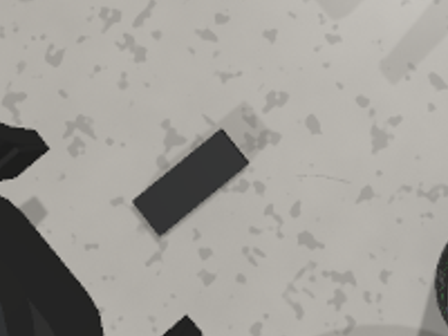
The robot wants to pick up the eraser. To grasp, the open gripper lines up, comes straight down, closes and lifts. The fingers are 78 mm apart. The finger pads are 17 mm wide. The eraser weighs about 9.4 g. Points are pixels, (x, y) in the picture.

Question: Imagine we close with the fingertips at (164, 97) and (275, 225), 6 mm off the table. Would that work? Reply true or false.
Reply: true
